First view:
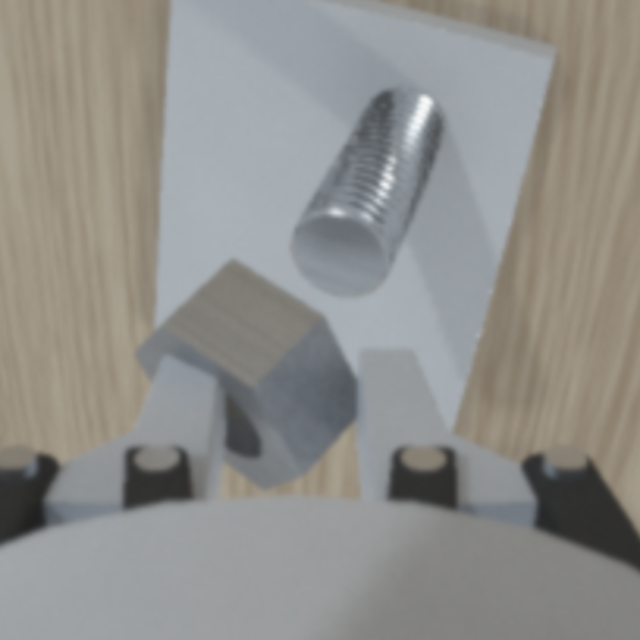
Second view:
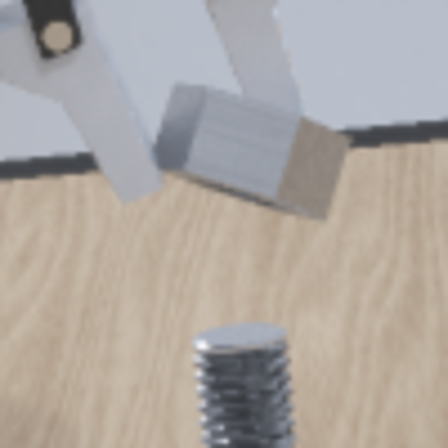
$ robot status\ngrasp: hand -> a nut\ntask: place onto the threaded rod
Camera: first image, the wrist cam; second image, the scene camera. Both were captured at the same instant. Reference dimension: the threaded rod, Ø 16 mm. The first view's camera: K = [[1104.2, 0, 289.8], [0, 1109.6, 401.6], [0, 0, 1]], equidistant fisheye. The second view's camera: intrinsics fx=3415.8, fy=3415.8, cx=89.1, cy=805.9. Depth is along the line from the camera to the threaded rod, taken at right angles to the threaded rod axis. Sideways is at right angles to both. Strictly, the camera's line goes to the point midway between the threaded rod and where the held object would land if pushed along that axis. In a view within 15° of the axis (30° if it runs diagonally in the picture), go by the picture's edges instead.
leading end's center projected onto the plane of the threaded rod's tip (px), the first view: (329, 254)
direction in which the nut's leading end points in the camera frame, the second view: [-0.30, 0.94, 0.12]
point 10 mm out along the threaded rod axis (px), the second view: (233, 272)
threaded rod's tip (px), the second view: (239, 334)
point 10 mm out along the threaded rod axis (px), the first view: (319, 294)
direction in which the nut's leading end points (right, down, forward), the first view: [0.64, -0.66, 0.39]
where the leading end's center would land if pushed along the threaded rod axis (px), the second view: (248, 333)
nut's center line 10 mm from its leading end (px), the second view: (255, 132)
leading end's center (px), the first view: (282, 344)
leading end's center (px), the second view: (236, 193)
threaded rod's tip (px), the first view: (338, 256)

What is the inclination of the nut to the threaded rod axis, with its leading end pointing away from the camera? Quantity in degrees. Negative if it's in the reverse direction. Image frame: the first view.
-22

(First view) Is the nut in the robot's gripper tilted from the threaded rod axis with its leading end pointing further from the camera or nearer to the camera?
nearer

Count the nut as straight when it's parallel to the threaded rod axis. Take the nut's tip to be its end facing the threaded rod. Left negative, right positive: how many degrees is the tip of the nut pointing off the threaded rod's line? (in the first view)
16°

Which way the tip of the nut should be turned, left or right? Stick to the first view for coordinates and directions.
It should be turned to the left.
